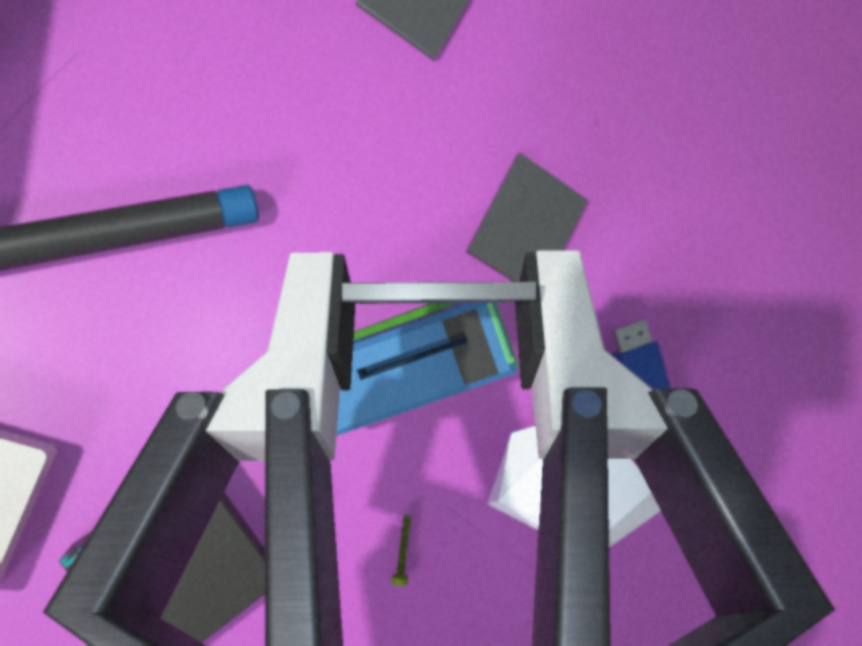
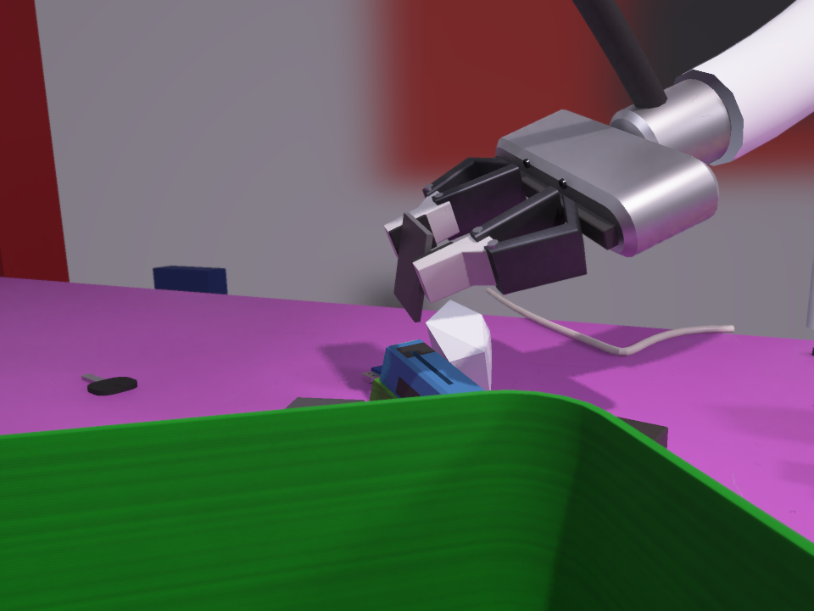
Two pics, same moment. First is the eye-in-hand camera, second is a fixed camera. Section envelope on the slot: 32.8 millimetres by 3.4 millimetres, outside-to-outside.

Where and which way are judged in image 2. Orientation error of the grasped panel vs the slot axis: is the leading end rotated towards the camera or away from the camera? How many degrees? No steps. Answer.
Towards, 0.9°

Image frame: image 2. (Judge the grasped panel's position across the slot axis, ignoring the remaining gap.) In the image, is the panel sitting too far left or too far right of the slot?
Left

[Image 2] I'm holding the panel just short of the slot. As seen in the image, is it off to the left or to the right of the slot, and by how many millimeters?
To the left, 18 mm

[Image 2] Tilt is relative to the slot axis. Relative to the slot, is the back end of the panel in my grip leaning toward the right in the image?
No

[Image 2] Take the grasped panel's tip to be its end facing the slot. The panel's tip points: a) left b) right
b

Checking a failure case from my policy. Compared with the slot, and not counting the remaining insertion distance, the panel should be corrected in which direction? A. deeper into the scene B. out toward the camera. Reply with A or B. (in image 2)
A

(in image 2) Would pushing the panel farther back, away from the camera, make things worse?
No

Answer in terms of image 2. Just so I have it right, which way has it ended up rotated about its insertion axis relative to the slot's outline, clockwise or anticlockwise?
Clockwise
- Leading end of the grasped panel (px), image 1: [430, 297]
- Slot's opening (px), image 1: [412, 356]
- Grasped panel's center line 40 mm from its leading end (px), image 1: [438, 291]
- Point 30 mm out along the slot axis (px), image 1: [407, 371]
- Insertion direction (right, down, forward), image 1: [0.01, -0.07, 1.00]
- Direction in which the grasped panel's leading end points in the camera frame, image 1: [-0.04, -0.02, 1.00]
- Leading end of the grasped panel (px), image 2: [406, 307]
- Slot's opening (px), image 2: [430, 367]
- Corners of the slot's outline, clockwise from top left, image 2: [409, 351], [413, 350], [453, 383], [448, 384]
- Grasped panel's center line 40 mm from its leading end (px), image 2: [417, 228]
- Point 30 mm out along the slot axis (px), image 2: [443, 315]
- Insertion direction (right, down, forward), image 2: [-0.19, 0.88, 0.43]
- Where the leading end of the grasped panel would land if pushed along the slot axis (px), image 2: [394, 361]
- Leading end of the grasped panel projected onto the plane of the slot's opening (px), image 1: [430, 293]

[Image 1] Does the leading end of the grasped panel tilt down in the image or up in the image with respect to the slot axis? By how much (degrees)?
Down, 3.2°
